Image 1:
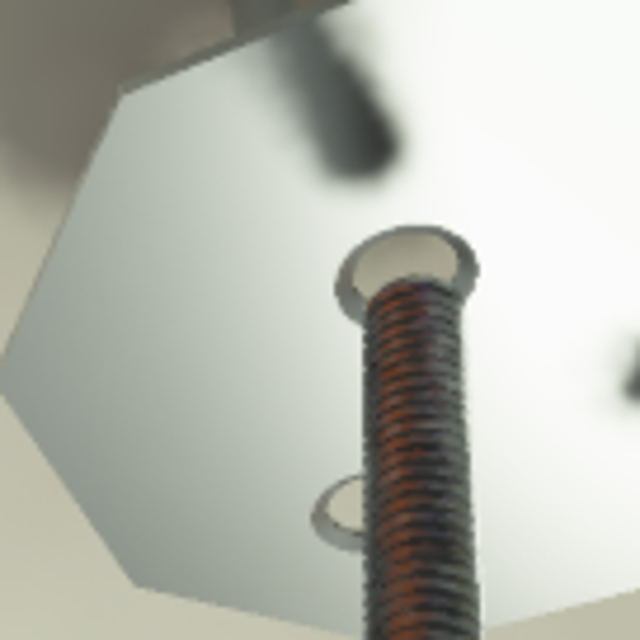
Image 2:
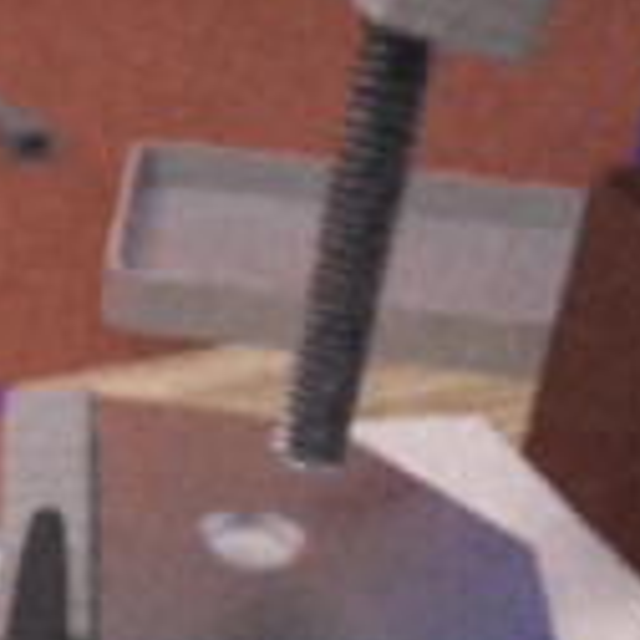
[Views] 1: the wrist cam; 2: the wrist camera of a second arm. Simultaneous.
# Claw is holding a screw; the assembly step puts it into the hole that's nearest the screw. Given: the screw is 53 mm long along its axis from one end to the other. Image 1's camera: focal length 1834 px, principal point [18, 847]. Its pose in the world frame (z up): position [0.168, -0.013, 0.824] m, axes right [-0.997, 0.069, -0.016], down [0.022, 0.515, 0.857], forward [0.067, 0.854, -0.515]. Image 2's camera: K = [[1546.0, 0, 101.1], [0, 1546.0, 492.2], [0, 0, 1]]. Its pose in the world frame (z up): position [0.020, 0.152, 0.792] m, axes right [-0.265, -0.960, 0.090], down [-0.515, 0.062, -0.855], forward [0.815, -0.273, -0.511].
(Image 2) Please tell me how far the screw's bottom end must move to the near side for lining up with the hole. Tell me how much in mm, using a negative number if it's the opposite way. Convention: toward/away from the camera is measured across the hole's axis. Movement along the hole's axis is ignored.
3
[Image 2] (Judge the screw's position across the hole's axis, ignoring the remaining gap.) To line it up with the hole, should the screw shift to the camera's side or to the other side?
the camera's side
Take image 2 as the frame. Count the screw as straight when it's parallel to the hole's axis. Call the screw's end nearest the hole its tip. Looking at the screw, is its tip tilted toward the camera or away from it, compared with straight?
toward
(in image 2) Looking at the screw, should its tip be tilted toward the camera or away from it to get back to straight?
away
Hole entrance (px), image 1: [406, 280]
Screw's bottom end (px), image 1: [414, 314]
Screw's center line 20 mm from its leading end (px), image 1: [419, 498]
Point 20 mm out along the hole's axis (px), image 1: [430, 464]
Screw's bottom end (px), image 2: [306, 457]
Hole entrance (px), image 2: [253, 538]
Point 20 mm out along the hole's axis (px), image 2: [281, 367]
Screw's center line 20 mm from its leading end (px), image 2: [347, 271]
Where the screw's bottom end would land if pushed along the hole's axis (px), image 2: [293, 531]
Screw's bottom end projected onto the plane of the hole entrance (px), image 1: [404, 233]
